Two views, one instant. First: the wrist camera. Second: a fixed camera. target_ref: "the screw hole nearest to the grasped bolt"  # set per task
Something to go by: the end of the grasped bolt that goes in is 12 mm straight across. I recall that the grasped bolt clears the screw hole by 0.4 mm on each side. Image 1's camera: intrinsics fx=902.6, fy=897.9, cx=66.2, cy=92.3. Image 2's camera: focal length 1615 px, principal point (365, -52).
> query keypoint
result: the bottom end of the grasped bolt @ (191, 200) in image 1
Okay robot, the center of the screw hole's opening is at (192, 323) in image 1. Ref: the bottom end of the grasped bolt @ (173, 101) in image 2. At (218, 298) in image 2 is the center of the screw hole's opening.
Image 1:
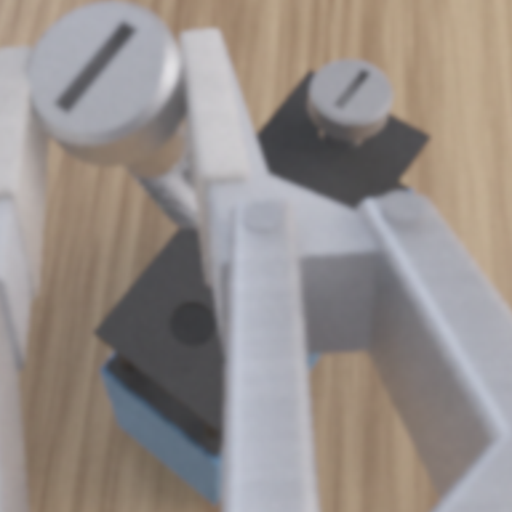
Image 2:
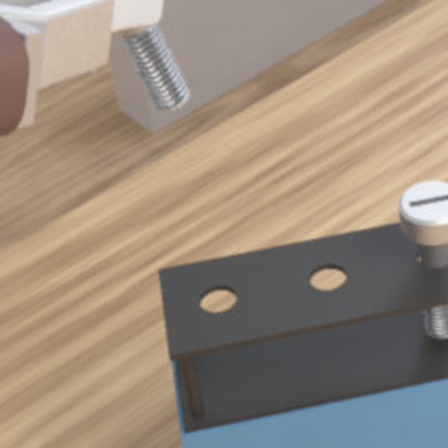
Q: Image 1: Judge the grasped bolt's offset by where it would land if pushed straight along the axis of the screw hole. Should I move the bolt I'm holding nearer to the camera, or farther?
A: I should move it farther.

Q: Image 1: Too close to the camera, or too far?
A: Too close.

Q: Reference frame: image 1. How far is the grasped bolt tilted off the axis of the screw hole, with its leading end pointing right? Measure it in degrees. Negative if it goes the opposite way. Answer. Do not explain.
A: 12

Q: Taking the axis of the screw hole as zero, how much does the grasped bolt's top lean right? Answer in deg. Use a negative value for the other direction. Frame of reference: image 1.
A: -12

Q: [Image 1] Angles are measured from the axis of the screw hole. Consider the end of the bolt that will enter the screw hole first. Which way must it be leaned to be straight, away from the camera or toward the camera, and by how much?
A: Toward the camera, 7°

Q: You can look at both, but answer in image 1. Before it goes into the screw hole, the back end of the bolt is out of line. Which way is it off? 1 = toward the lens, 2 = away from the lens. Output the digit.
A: 1
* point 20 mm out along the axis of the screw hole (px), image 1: (191, 299)
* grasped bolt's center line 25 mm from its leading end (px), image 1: (159, 155)
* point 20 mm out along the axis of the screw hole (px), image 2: (210, 255)
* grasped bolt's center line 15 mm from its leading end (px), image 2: (155, 62)
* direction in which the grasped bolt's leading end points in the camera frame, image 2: [0.32, 0.83, 0.45]
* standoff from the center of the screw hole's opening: 88.0 mm
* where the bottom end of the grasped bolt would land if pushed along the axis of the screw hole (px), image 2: (210, 307)
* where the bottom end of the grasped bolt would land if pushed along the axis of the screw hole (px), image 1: (195, 339)
